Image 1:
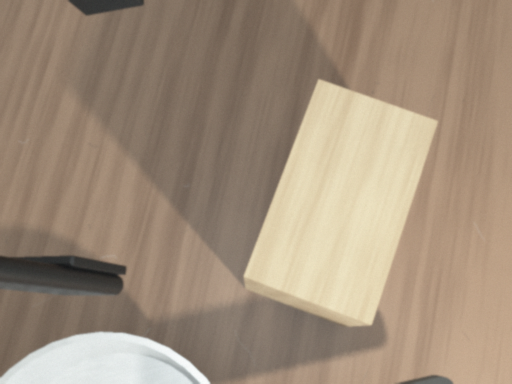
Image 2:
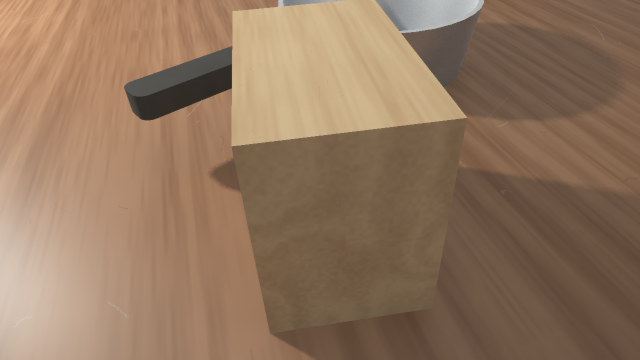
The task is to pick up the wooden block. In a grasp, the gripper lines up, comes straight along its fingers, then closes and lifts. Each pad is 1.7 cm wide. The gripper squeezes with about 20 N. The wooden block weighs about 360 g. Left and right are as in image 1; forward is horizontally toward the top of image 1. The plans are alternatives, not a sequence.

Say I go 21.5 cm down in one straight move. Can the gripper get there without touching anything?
Yes

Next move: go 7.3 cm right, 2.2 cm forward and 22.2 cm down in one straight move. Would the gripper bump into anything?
Yes.

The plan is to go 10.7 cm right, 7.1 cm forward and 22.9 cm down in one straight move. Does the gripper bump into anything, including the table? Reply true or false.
true

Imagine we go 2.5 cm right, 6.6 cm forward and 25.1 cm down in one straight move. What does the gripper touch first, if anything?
The table
